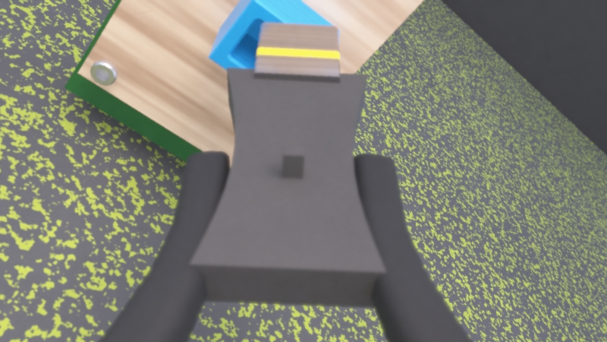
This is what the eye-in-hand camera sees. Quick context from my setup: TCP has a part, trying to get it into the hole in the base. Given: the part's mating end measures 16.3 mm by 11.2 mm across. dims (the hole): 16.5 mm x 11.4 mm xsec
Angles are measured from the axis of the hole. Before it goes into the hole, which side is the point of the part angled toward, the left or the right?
It's angled toward the left.
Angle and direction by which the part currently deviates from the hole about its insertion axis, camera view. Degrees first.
35° counterclockwise
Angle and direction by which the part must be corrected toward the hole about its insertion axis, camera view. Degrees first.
35° clockwise
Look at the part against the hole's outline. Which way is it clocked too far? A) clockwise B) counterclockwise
B
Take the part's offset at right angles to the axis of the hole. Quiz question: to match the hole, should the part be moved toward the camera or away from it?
Away from it
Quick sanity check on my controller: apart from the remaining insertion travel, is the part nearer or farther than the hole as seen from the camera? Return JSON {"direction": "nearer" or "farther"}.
{"direction": "nearer"}
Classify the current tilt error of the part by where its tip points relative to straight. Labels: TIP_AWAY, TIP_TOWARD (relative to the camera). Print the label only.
TIP_TOWARD
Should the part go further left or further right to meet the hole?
left
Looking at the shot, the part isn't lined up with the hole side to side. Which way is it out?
Right
